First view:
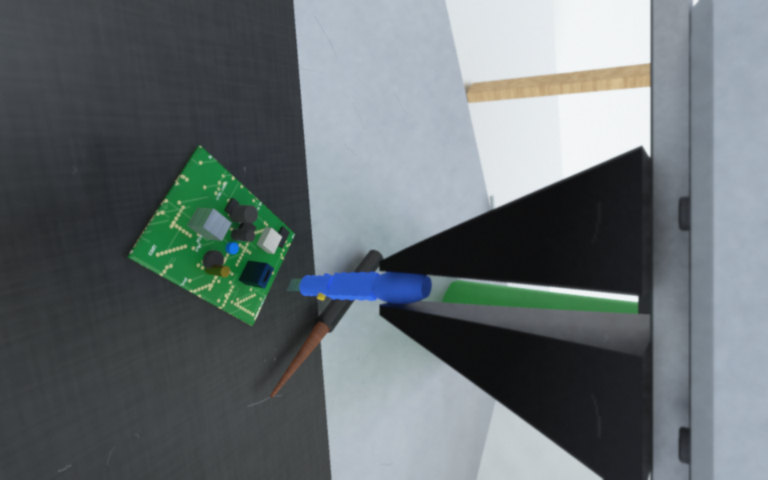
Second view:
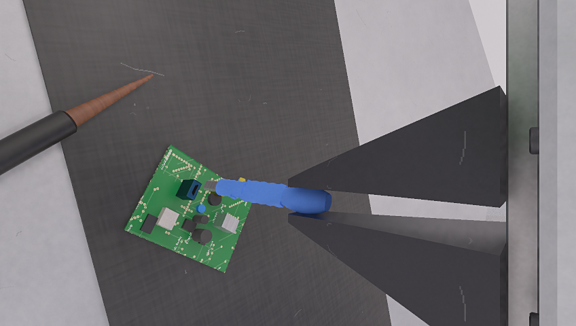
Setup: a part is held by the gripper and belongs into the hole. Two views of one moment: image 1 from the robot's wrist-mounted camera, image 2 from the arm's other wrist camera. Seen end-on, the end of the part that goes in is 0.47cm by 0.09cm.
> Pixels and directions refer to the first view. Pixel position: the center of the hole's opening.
[266, 275]
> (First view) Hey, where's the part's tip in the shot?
[289, 285]
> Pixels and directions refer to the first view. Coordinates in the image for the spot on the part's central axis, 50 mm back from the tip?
[403, 286]
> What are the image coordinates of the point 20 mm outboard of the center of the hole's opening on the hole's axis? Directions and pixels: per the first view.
[310, 282]
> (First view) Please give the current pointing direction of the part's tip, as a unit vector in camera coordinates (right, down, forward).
[-0.76, 0.07, 0.65]
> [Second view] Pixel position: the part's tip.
[205, 184]
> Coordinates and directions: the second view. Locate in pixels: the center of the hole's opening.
[194, 189]
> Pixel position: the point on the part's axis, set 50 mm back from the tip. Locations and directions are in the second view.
[308, 199]
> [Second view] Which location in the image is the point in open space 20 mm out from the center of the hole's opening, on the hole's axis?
[221, 189]
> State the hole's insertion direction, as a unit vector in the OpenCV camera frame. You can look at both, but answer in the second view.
[-0.72, 0.07, 0.69]
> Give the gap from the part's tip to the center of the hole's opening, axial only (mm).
10.2 mm
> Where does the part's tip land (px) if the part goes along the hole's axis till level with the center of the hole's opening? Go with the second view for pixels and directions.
[192, 184]
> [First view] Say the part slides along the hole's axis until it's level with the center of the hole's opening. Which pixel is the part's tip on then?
[268, 281]
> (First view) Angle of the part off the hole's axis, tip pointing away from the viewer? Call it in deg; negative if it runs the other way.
+12
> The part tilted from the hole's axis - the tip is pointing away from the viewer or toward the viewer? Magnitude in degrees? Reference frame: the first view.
Away, 12°
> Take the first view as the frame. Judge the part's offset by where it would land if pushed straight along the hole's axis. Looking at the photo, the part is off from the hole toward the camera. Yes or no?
No
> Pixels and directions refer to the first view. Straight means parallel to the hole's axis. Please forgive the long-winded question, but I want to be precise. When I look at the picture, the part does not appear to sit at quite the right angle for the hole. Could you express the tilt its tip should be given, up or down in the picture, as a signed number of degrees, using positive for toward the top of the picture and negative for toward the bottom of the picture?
+6°
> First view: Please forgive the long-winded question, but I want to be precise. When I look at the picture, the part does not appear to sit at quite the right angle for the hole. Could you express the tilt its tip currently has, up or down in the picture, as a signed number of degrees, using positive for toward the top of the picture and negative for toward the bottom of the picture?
-6°
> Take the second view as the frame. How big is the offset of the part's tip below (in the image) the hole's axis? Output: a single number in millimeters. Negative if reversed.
-2.1
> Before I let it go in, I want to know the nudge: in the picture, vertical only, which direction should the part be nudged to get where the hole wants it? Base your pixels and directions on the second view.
Down
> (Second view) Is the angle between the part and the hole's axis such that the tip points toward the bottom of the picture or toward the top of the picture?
Up
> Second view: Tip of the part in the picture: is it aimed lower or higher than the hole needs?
higher
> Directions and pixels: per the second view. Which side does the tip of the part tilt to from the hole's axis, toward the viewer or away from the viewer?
Toward
